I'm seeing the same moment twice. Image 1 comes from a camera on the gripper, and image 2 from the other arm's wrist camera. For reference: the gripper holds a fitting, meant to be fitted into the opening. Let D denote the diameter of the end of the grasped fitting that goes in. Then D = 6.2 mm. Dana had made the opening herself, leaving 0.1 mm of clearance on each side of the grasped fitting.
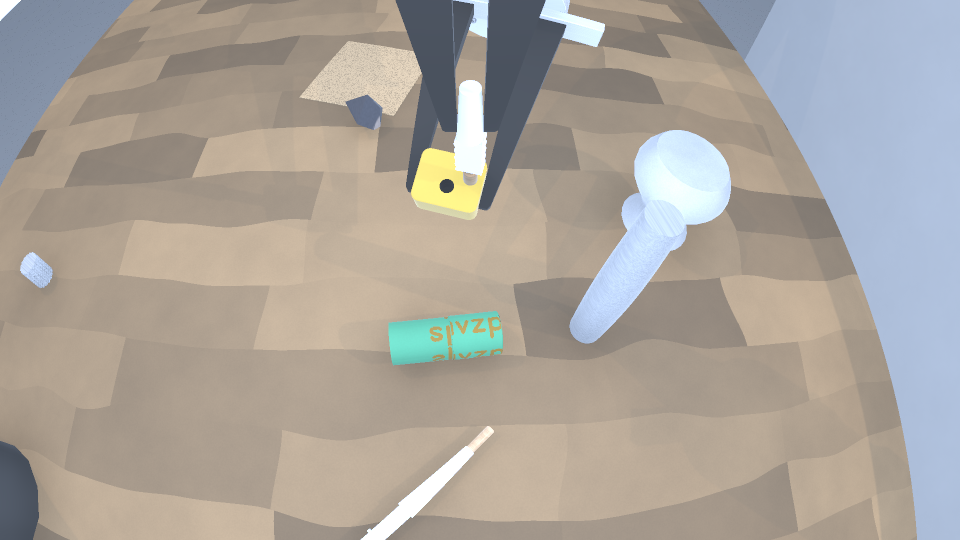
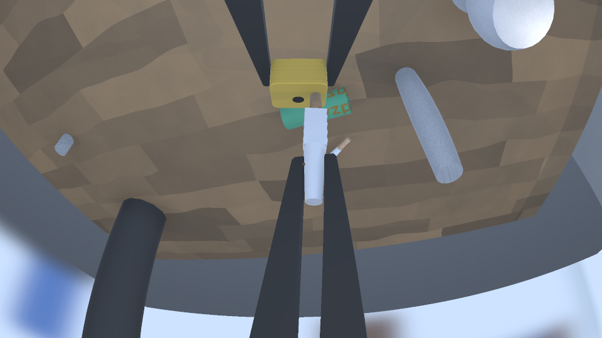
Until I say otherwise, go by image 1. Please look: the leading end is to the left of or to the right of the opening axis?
Right
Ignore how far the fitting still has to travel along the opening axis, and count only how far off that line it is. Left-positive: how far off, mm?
-10 mm
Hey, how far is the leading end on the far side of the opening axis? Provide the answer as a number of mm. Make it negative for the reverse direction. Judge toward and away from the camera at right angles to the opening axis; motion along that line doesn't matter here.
1
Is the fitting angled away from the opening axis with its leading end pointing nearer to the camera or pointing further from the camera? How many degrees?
Nearer, 13°
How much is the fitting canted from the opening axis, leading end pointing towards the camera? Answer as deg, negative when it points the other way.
13
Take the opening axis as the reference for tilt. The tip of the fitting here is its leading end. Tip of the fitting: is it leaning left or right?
Left.
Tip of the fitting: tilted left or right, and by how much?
Left by 2°
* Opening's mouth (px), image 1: [446, 186]
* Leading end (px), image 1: [470, 179]
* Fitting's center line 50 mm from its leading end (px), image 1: [470, 106]
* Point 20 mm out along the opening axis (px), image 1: [443, 172]
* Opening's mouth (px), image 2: [298, 99]
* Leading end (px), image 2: [315, 96]
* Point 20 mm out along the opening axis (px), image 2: [298, 133]
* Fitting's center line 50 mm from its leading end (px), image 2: [314, 181]
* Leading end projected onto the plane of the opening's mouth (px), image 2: [315, 94]
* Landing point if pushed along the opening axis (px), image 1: [470, 180]
